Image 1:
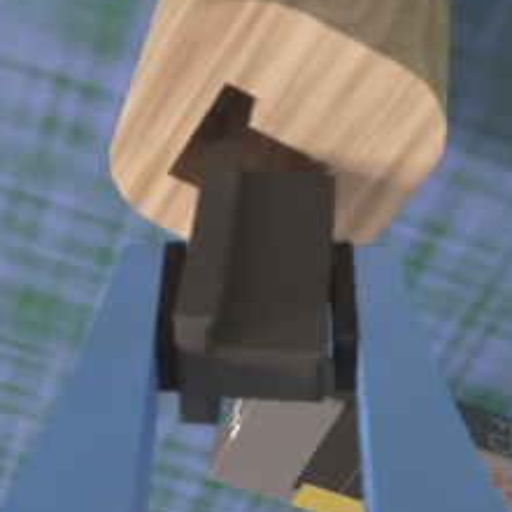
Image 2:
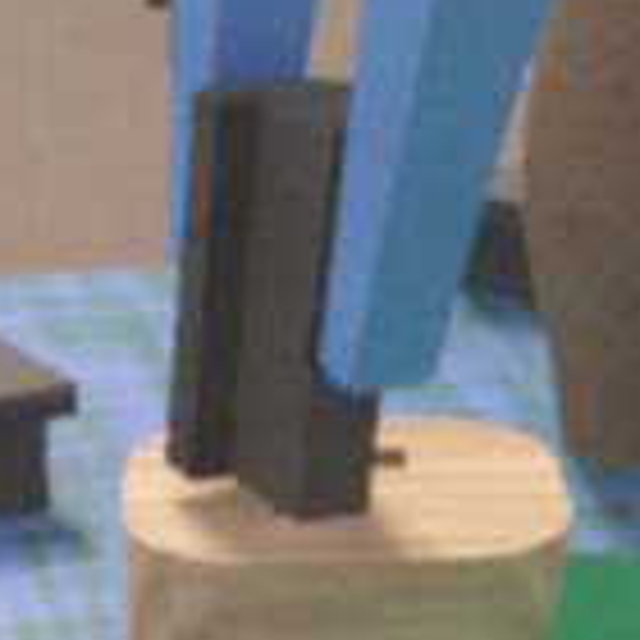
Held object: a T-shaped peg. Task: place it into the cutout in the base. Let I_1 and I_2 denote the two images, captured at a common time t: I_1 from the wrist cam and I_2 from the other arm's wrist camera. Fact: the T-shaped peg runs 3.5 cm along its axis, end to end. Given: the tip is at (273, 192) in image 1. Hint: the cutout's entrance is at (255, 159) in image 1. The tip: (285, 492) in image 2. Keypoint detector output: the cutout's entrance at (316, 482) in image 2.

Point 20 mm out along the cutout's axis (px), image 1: (234, 267)
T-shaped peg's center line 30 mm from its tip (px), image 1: (253, 349)
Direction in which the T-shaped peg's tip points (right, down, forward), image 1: [0.07, -0.62, 0.78]
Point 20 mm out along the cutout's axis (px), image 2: (316, 266)
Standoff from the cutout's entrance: 0.07 cm
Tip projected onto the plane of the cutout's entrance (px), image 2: (285, 499)
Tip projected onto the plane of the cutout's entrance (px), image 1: (274, 188)
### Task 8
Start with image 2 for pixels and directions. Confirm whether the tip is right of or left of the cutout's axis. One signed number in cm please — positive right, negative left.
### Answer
-0.28
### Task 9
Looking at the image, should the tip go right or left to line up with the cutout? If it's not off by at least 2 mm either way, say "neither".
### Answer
Right
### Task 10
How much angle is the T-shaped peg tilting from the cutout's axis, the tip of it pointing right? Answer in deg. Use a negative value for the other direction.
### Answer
-5
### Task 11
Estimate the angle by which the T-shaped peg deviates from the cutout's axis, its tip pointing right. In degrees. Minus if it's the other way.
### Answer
-5
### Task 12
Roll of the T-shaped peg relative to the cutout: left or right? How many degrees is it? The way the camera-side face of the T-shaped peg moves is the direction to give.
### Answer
Right, 29 deg
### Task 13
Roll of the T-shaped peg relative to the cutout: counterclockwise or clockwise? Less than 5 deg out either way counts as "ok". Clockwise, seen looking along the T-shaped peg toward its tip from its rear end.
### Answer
Counterclockwise
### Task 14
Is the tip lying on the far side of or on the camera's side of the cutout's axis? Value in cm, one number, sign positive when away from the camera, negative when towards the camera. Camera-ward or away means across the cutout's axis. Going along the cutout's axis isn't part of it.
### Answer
-0.44
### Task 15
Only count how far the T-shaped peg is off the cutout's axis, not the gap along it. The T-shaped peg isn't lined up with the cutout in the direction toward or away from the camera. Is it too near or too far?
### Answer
Too near
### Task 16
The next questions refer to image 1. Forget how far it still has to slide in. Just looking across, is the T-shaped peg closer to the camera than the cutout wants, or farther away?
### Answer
farther away
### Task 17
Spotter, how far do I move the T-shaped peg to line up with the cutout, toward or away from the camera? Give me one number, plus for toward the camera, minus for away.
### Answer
+4.2 mm
